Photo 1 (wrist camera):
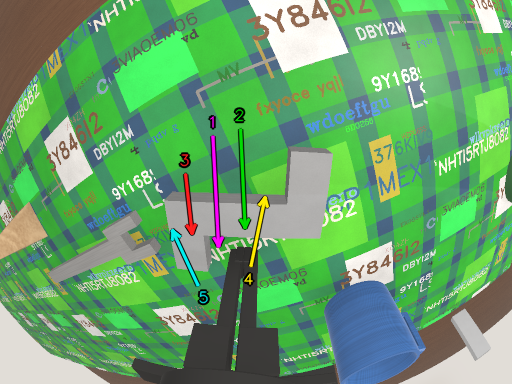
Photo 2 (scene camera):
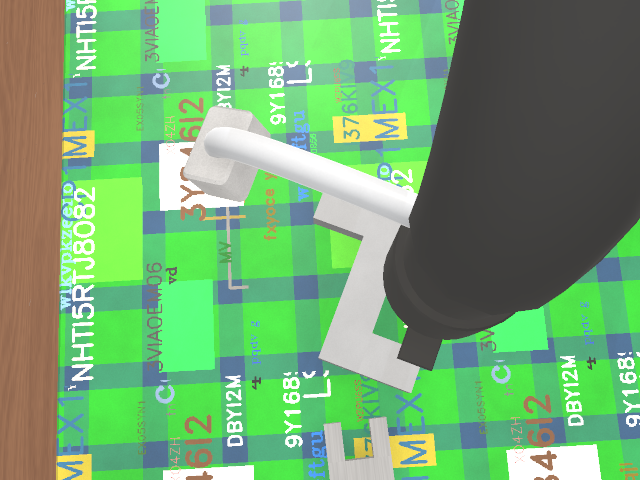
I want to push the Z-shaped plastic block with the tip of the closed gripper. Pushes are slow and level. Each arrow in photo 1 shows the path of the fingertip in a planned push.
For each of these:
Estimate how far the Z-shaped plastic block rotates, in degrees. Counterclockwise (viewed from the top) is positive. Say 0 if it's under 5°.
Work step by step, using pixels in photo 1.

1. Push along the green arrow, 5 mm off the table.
Center of mass: [244, 215]
Path: [240, 129] to [245, 227]
The line of the push goes through the center of mass.
That leaves almost no lever to turn it.
Answer: 0
